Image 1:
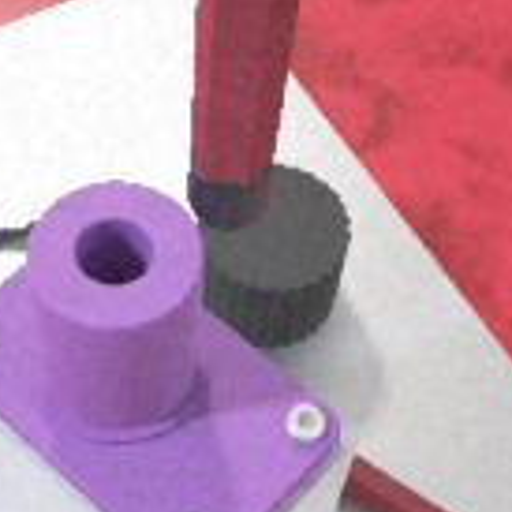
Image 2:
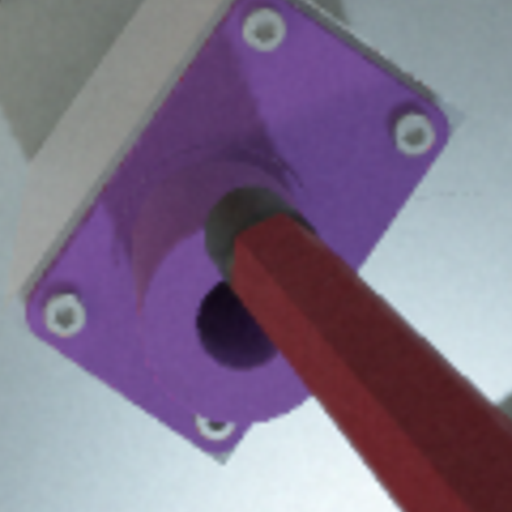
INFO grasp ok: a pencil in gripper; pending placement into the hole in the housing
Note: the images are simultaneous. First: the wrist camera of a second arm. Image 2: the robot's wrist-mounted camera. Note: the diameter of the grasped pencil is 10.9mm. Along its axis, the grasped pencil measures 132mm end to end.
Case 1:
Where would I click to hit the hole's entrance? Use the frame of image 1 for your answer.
[114, 250]
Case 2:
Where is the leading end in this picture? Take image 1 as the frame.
[227, 198]
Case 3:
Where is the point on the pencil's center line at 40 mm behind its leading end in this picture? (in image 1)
[244, 23]
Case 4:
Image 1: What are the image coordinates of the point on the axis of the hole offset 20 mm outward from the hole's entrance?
[112, 169]
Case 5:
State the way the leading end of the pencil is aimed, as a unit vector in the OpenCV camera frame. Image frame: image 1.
[0.05, 0.45, 0.89]
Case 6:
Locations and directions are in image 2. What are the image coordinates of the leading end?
[248, 230]
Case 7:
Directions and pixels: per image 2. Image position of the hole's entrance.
[243, 322]
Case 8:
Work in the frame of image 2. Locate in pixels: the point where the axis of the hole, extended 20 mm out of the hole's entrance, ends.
[261, 380]
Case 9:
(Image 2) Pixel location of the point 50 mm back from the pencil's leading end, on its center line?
[388, 388]
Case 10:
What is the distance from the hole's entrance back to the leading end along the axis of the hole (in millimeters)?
15 mm
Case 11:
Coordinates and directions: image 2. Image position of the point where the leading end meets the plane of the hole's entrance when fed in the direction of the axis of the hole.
[235, 198]
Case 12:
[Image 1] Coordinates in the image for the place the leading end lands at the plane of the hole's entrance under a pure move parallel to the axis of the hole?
[220, 257]
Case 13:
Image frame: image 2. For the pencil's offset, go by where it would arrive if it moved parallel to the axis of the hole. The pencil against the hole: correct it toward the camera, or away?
away
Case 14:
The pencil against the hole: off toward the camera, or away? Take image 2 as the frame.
toward the camera
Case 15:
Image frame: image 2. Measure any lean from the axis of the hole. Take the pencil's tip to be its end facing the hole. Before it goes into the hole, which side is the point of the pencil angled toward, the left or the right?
It's angled toward the left.
